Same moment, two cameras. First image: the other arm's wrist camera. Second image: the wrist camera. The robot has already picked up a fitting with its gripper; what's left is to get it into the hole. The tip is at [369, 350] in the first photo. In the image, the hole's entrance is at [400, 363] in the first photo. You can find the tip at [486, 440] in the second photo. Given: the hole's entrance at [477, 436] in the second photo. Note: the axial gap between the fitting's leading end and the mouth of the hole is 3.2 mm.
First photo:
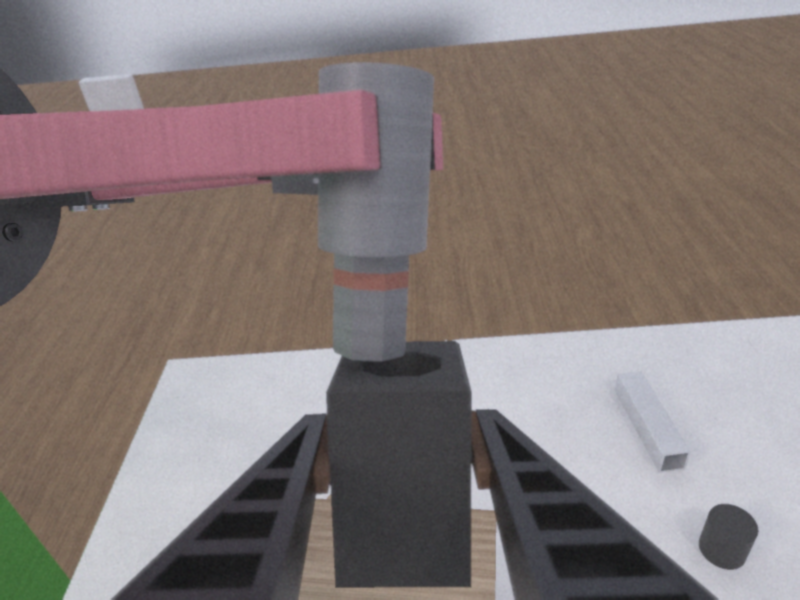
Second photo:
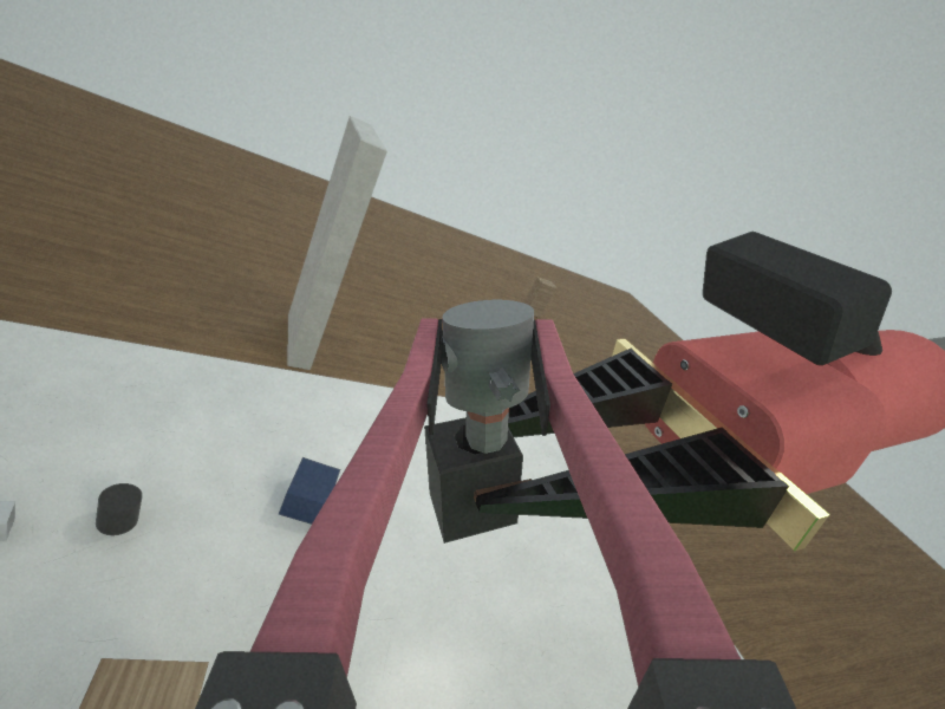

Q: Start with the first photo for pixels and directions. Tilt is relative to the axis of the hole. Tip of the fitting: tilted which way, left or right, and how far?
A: 3° to the left

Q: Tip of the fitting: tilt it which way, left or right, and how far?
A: 3° to the right

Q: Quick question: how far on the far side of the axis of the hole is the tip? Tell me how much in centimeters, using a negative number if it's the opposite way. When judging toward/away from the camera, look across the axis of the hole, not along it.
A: -0.1

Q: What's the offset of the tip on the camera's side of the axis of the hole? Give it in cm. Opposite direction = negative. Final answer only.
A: 0.1

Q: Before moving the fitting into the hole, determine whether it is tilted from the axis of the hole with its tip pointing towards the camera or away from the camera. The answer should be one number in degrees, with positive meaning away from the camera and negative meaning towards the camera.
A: 1
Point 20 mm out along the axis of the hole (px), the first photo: [398, 258]
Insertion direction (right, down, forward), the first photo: [0.02, 0.98, 0.20]
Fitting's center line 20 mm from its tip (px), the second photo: [487, 392]
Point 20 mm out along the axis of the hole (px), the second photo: [477, 393]
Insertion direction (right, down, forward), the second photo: [0.00, 0.83, 0.56]
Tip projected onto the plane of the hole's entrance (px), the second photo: [486, 446]
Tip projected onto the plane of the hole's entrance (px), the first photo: [370, 366]
